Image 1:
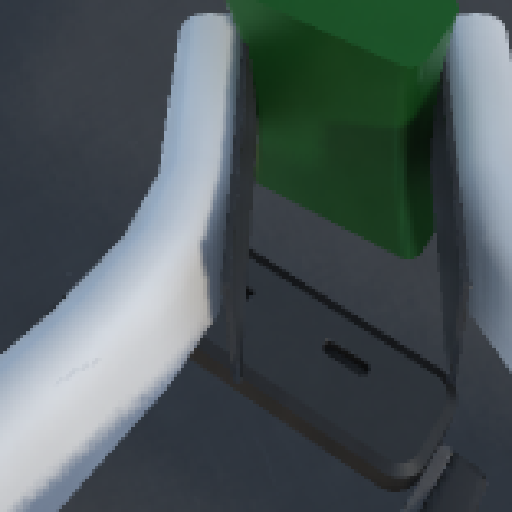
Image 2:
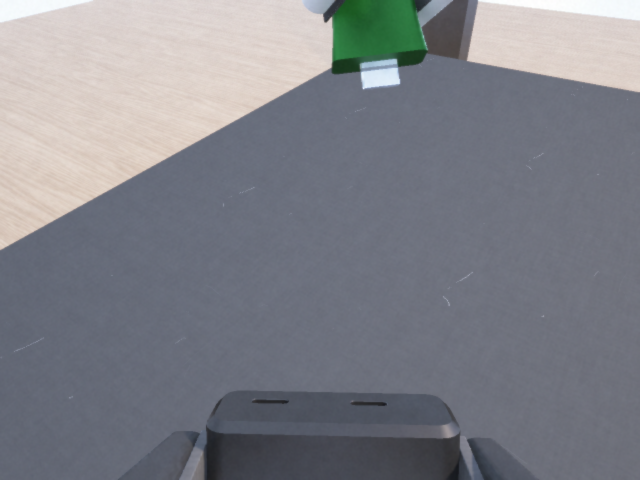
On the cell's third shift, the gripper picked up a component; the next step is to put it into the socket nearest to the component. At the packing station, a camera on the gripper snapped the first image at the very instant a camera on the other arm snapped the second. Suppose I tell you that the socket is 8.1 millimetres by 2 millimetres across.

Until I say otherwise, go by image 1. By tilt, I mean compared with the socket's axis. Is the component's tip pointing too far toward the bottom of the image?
Yes
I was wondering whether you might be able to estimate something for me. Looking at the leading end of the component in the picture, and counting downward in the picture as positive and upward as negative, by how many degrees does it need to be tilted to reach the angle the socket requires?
-9.0°
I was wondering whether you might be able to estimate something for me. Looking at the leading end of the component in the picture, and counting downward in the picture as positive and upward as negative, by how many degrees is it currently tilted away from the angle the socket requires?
+9.0°
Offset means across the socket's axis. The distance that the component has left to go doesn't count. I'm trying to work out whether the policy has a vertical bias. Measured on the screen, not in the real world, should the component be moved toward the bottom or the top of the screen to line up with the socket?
Top
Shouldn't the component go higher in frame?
Yes
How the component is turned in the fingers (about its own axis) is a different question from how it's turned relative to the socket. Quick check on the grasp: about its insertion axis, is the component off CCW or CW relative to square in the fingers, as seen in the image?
CW
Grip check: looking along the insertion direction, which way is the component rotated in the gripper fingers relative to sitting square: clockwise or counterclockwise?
Clockwise
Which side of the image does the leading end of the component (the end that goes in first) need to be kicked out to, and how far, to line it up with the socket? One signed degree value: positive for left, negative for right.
2.8°
